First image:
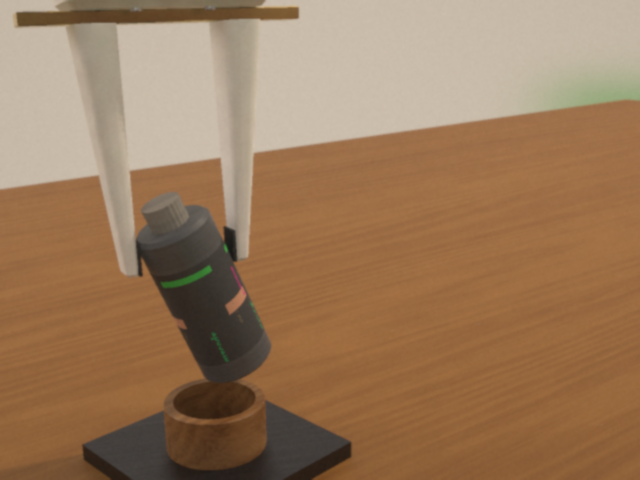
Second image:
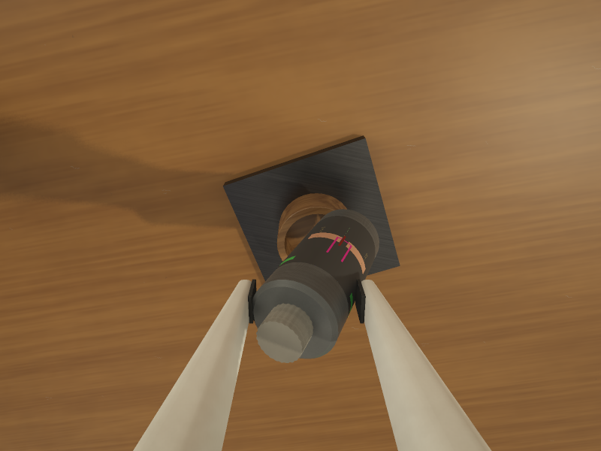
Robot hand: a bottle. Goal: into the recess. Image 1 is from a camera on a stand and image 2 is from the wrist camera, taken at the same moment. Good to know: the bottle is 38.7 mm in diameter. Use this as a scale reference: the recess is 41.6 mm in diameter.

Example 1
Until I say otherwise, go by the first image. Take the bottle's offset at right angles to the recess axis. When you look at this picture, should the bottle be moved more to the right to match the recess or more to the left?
left
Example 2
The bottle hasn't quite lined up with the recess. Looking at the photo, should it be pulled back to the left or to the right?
It should be pulled back to the left.
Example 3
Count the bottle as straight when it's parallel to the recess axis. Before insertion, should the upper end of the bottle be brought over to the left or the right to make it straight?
right
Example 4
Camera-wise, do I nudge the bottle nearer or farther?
nearer
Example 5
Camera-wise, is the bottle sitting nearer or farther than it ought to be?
farther
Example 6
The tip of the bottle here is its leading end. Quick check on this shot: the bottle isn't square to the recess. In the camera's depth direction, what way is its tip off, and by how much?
Away from the camera, 8°
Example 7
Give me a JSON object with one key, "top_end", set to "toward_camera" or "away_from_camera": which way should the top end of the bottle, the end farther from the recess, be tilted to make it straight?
{"top_end": "away_from_camera"}
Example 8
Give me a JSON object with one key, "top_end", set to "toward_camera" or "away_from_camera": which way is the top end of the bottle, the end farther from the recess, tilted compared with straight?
{"top_end": "toward_camera"}
